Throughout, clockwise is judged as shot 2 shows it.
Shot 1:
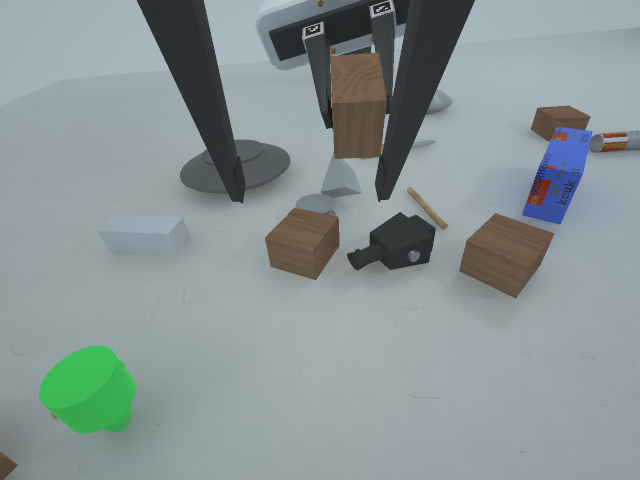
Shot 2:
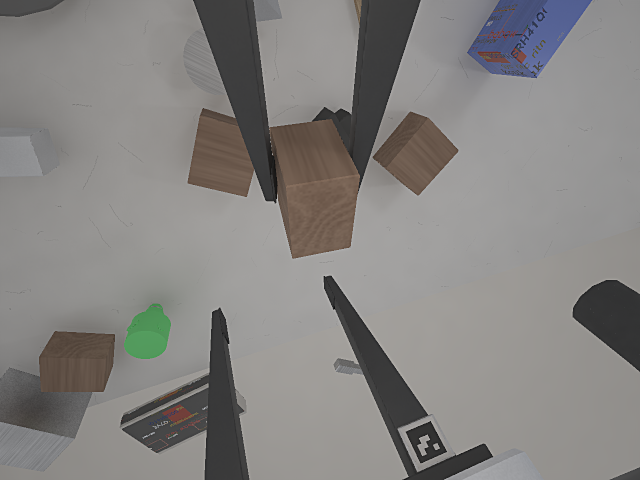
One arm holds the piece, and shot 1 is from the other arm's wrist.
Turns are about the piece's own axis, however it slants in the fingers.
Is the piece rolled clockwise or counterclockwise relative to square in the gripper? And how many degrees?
13 deg counterclockwise
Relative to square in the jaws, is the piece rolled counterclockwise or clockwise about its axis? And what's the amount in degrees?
13 deg counterclockwise
